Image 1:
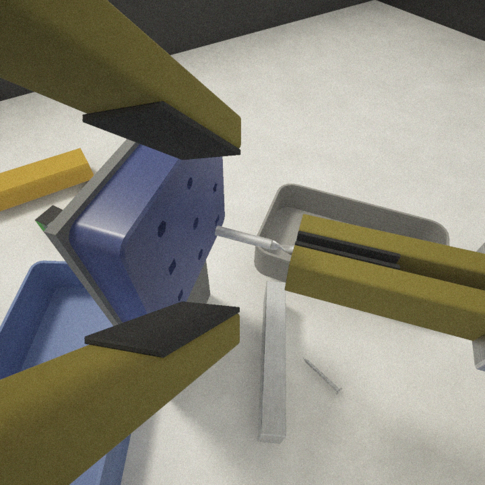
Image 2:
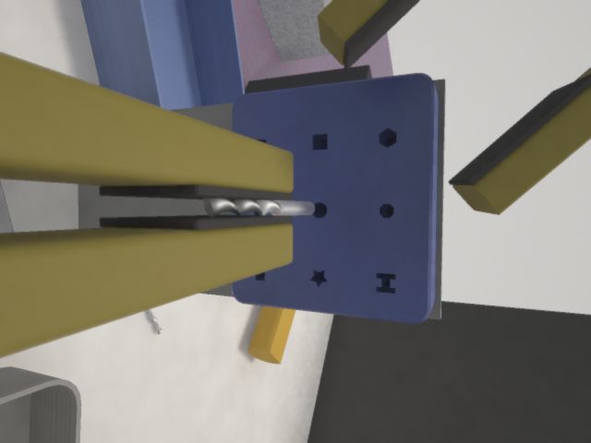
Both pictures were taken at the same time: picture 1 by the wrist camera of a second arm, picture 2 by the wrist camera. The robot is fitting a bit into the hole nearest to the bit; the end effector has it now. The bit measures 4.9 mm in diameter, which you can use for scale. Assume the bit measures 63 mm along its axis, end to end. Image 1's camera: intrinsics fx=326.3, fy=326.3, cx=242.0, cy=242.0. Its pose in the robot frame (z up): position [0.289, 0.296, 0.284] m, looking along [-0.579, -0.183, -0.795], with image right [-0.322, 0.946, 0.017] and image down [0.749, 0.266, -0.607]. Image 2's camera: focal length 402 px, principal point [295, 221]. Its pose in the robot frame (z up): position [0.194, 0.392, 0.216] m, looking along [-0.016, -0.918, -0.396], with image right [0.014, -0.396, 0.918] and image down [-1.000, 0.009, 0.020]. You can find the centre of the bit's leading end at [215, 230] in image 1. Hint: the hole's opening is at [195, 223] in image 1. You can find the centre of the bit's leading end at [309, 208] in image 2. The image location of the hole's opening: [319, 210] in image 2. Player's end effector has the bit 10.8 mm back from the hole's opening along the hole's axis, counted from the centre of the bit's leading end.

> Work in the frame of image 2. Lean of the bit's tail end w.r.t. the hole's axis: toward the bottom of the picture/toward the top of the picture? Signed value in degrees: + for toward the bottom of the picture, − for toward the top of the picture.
0
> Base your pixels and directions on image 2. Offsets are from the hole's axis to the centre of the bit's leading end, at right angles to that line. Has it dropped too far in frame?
No
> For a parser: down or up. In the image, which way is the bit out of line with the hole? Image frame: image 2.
up
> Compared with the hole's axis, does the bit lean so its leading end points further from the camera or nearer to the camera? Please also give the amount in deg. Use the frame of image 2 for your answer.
0°
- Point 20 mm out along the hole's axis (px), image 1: [234, 233]
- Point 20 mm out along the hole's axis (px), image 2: [299, 210]
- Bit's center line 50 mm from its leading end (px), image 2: [238, 207]
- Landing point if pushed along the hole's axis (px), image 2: [319, 208]
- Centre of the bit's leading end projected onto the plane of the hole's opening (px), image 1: [195, 224]
